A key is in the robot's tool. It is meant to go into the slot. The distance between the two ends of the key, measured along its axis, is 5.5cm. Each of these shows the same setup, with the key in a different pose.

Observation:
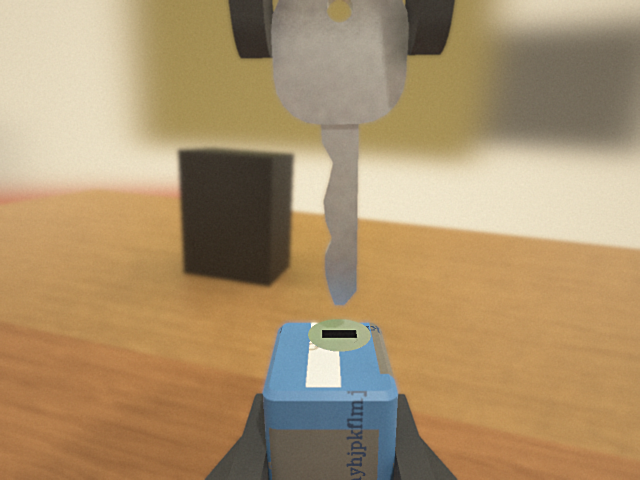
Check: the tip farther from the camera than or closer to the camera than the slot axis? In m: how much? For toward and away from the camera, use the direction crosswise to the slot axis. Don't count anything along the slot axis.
0.0000 m
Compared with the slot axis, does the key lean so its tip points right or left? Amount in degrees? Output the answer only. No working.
0 degrees
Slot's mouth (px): (339, 334)
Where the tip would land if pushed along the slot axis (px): (339, 334)
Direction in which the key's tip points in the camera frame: [0.01, 0.96, 0.28]

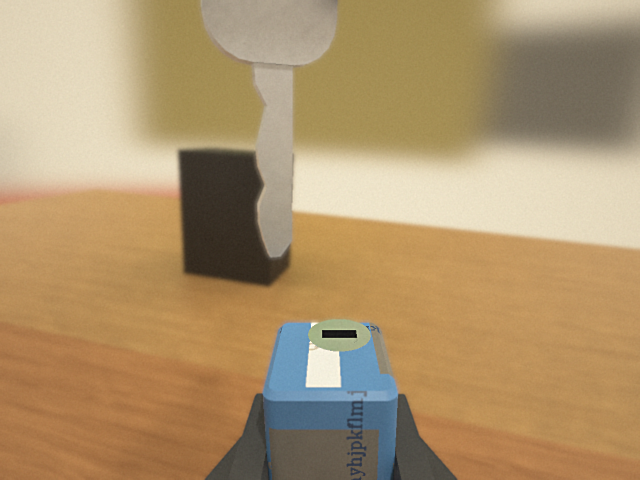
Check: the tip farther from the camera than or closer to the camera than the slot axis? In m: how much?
Farther, 0.0015 m
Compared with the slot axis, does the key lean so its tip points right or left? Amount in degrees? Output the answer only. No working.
Left, 2 degrees
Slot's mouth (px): (339, 334)
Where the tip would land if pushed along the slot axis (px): (278, 332)
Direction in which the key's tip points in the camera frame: [-0.02, 0.96, 0.28]

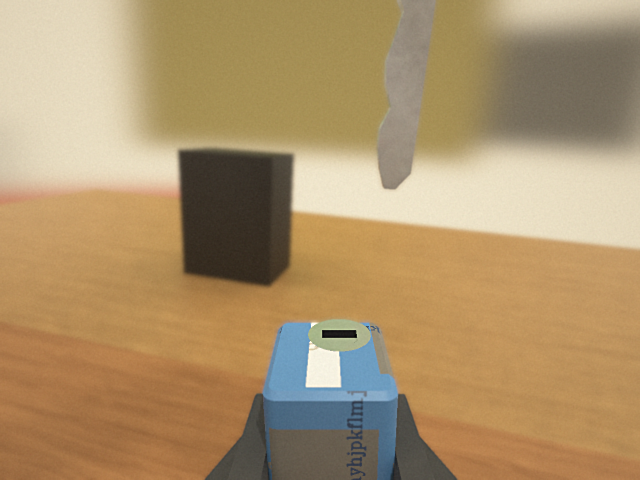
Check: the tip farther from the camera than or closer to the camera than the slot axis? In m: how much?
Closer, 0.0007 m
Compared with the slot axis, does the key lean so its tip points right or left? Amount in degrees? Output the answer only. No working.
Left, 5 degrees
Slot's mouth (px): (339, 334)
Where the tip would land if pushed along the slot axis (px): (383, 338)
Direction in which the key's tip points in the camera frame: [-0.06, 0.94, 0.33]

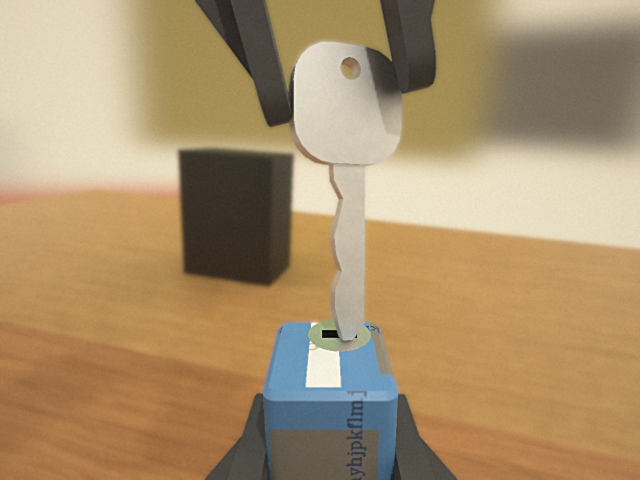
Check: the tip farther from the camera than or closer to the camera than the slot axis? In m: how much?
Closer, 0.0023 m
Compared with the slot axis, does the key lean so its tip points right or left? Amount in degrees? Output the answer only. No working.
0 degrees
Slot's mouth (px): (339, 334)
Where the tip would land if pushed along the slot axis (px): (345, 340)
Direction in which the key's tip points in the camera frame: [0.00, 1.00, 0.06]

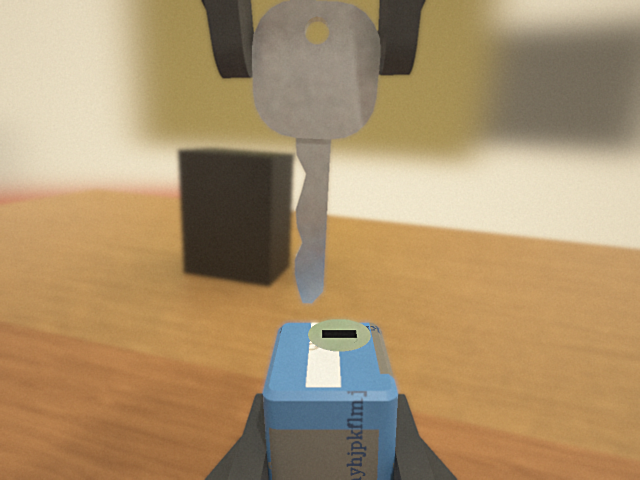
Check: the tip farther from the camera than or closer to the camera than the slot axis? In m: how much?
Farther, 0.0056 m
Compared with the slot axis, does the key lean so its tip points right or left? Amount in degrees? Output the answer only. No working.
Left, 3 degrees
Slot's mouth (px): (339, 334)
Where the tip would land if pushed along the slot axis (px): (307, 321)
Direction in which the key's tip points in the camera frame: [-0.04, 0.95, 0.32]

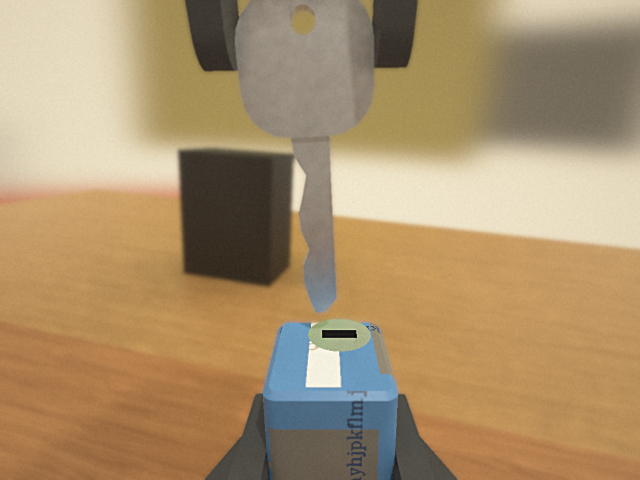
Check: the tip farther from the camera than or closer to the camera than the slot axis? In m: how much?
Farther, 0.0008 m
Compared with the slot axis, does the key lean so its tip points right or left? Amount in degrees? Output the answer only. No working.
Right, 2 degrees
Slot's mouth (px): (339, 334)
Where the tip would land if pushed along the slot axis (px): (321, 332)
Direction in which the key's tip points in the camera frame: [0.05, 0.94, 0.32]

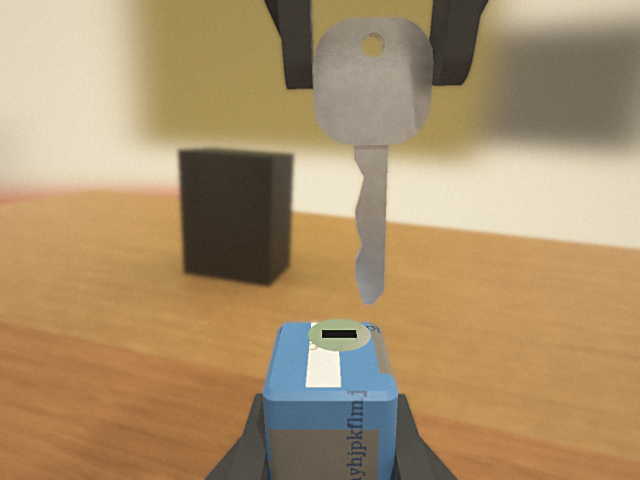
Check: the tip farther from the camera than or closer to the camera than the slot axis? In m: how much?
Farther, 0.0085 m
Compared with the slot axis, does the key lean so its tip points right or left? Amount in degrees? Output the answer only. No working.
0 degrees
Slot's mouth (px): (339, 334)
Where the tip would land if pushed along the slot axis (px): (367, 315)
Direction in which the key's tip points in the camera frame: [0.02, 0.96, 0.28]

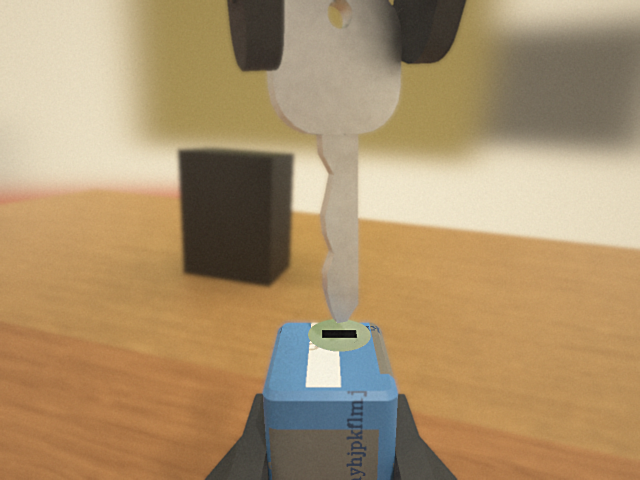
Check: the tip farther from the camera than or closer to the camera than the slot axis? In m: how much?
Closer, 0.0039 m
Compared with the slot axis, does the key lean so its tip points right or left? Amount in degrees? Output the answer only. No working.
Right, 1 degree
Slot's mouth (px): (339, 334)
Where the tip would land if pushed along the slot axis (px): (339, 344)
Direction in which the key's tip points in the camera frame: [0.03, 0.97, 0.26]
